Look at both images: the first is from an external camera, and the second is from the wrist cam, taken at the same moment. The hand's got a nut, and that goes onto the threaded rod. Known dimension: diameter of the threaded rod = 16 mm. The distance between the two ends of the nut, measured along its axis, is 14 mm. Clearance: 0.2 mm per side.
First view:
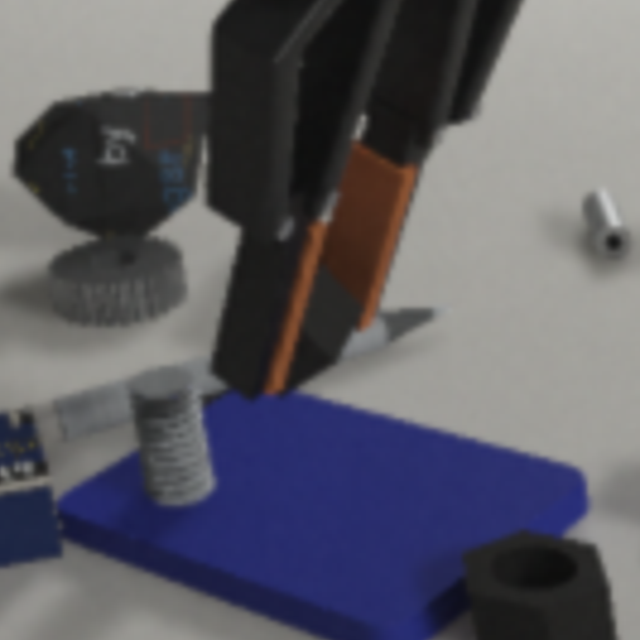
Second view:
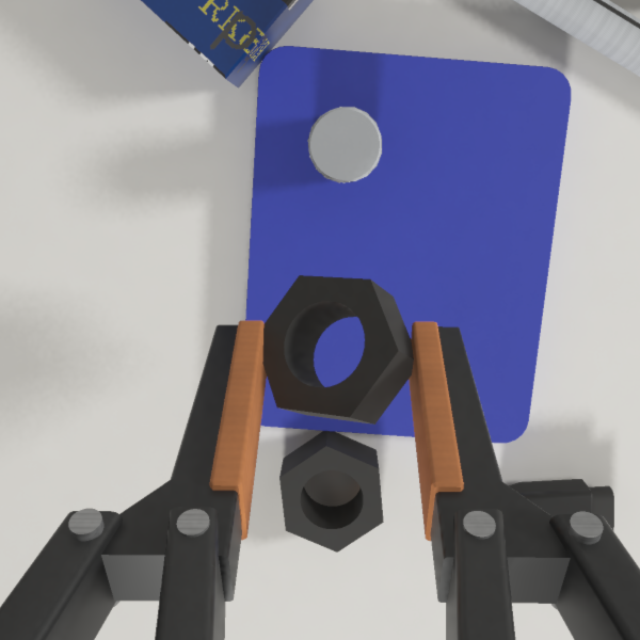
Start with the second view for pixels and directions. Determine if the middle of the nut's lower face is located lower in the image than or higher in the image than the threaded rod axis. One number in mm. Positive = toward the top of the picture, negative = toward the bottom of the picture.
-42
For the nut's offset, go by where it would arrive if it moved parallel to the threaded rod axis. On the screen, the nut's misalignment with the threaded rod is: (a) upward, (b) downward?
(b) downward
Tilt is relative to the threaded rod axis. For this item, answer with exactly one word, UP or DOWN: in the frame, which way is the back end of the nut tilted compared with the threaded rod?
UP
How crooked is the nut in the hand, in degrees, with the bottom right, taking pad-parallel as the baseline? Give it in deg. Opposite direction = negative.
23
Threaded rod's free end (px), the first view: [161, 379]
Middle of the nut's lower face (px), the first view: [311, 346]
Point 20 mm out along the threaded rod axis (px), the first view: [147, 295]
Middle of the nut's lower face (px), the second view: [350, 356]
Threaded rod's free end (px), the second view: [345, 144]
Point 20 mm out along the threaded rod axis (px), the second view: [345, 142]
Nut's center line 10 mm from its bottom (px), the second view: [331, 347]
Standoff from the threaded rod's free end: 15 mm
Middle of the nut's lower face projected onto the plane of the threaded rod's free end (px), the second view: [349, 339]
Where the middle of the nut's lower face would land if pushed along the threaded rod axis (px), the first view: [322, 413]
